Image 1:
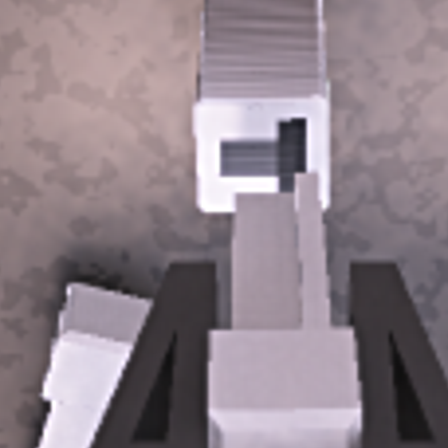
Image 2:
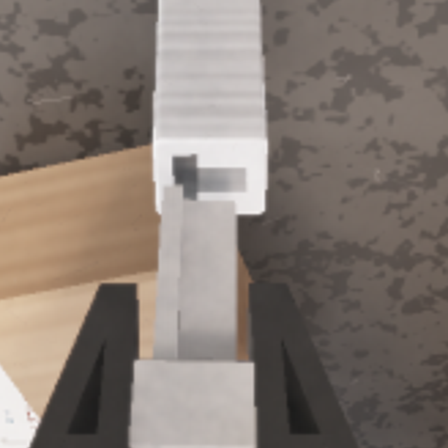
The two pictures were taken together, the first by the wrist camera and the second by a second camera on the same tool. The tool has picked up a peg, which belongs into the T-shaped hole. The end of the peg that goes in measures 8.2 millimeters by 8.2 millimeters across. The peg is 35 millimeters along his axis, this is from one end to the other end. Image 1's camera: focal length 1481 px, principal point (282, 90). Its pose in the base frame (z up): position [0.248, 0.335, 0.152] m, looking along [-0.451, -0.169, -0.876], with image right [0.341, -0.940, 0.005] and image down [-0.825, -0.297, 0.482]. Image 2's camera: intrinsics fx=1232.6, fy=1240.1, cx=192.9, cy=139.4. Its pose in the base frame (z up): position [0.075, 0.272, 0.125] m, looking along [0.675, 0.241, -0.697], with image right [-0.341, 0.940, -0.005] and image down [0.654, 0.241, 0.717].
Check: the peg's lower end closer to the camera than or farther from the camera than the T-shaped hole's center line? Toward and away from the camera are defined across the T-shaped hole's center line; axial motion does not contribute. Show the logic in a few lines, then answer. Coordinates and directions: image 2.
Image 2: tip at (199, 211), T-shaped hole at (210, 180)
Image 1: tip at (276, 207), T-shaped hole at (262, 157)
Let g be the gap along the axis, d the offset away from image 2's camera, and s the offset to the right in image 2
s ≈ -1.3 mm
In image 2 it looks 3.4 mm out along the axis: 0.74 g + 0.67 d = 3.4
In image 1 it looks 4.7 mm out along the axis: 0.52 g - 0.85 d + 0.02 s = 4.7
Solving: g = 6.2 mm, d = -1.8 mm
So: closer
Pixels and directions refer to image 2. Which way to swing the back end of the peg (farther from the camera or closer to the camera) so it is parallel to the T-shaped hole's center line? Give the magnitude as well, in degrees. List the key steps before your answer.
If it were straight, the peg would be seen about 49° from end-on
It's seen about 47° from end-on
Its back end leans 49 - 47 = 2° closer to the camera, so its tip points farther from the camera
So: farther, 2°
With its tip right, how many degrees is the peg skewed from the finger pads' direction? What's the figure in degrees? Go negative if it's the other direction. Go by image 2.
1
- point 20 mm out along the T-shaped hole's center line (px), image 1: (261, 277)
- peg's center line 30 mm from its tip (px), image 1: (283, 428)
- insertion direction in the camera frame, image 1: [-0.01, -0.48, 0.88]
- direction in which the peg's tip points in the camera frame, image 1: [-0.02, -0.51, 0.86]
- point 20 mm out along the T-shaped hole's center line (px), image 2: (211, 320)
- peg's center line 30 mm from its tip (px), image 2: (193, 442)
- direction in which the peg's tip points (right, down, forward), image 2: [0.02, -0.69, 0.72]
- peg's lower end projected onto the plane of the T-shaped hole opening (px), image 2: (199, 170)
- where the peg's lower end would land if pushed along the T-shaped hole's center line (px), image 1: (276, 172)
